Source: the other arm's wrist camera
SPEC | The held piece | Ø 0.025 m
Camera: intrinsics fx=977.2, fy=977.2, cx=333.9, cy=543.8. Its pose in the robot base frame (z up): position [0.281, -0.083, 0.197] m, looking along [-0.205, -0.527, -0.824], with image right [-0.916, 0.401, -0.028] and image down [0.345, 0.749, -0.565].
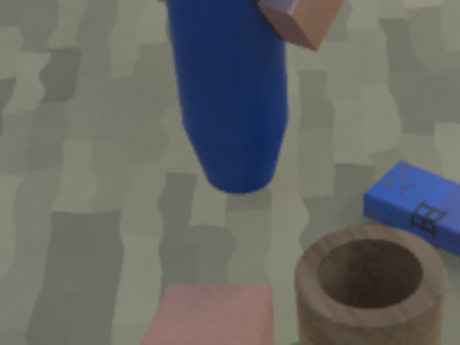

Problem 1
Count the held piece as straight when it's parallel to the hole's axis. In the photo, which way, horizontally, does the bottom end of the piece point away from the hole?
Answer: Left
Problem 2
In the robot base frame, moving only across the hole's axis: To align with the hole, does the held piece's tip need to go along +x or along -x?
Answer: -x
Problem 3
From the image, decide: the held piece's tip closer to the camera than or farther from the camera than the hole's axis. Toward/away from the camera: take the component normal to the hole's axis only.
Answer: farther
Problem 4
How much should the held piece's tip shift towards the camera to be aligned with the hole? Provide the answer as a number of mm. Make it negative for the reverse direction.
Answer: 26.6
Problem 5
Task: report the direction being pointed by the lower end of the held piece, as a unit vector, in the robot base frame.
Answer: [0.02, -0.03, -1.00]
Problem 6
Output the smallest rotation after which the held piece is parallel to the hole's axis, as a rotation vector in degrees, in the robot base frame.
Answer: [2, 1, 0]
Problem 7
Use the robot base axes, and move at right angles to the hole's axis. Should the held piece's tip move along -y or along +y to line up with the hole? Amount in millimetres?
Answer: +y, 35.4 mm
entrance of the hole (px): [369, 272]
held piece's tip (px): [239, 172]
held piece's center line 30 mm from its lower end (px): [229, 55]
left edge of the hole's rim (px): [317, 276]
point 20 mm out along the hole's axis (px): [370, 202]
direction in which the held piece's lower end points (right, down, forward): [-0.01, 0.55, 0.84]
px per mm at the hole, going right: 4.1
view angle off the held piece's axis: 54°
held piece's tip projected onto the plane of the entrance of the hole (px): [244, 211]
